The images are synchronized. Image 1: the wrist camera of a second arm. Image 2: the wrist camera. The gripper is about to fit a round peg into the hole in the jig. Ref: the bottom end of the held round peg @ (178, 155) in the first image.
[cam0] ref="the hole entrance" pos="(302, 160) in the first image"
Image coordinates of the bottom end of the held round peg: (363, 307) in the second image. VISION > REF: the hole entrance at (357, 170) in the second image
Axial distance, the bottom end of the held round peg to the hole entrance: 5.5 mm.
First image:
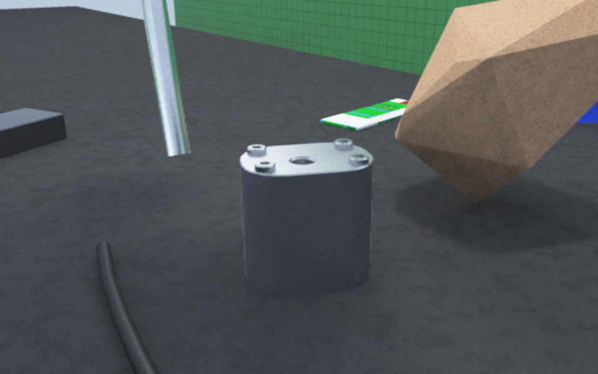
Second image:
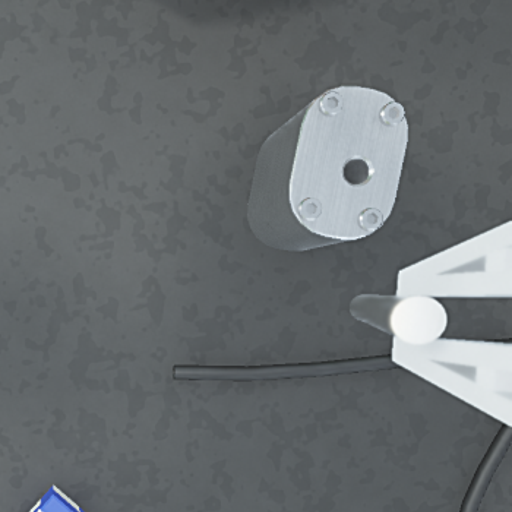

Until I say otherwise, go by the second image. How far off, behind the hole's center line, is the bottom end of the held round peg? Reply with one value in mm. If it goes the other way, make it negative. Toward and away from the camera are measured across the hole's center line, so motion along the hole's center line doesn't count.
-7.1
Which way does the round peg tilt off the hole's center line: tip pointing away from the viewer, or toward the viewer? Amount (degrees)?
Away, 20.0 degrees
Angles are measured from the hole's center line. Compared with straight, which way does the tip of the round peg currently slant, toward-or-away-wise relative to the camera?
Away from the camera
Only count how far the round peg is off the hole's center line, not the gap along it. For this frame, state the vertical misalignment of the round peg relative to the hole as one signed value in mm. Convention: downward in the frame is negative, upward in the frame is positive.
-31.8 mm
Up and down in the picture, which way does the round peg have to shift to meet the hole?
Up
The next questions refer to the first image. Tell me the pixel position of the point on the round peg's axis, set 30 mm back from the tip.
(158, 33)
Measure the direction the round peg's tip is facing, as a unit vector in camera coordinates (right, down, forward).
[0.15, 0.99, 0.04]
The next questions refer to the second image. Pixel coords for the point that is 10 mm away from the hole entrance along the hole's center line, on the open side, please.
(378, 161)
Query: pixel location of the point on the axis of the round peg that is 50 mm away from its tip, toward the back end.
(392, 314)
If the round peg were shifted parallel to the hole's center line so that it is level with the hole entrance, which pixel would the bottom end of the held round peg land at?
(352, 307)
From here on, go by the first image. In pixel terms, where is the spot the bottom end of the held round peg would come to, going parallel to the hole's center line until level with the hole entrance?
(180, 176)
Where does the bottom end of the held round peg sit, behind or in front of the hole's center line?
In front
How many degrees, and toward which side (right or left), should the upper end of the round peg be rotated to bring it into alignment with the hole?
6.4° to the right
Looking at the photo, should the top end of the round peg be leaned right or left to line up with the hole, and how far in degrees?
Right, 6.4°
